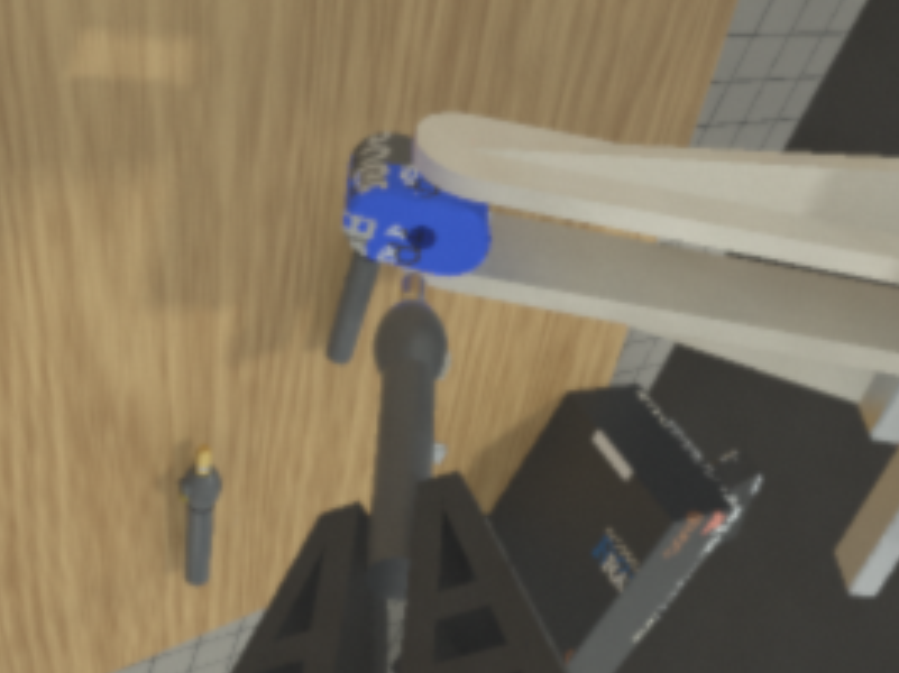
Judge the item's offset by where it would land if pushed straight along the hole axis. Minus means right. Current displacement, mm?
0.9 mm

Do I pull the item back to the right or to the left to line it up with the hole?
right

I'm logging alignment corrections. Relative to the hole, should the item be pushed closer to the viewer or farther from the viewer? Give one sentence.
It should be pushed farther from the viewer.
